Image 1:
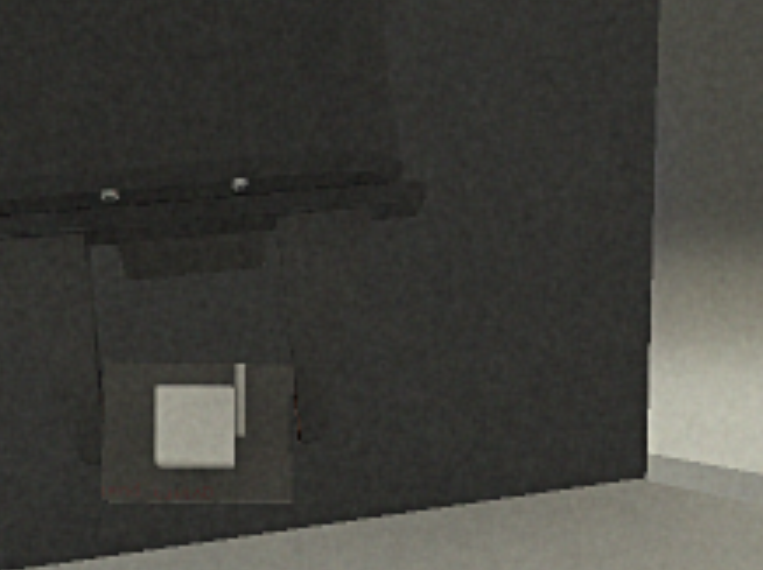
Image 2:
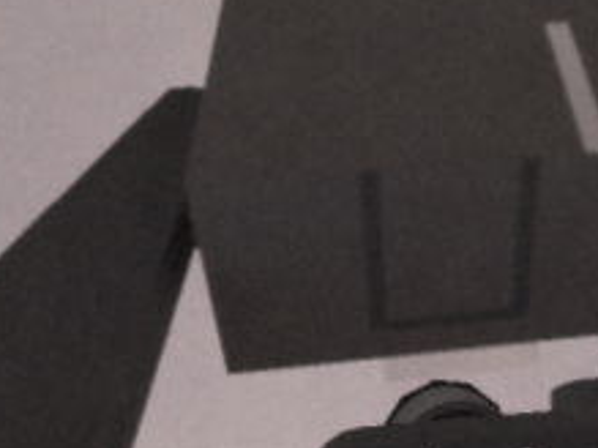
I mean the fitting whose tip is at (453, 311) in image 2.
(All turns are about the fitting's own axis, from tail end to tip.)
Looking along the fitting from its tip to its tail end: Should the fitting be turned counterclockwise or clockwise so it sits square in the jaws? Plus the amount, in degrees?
Counterclockwise, 7 deg
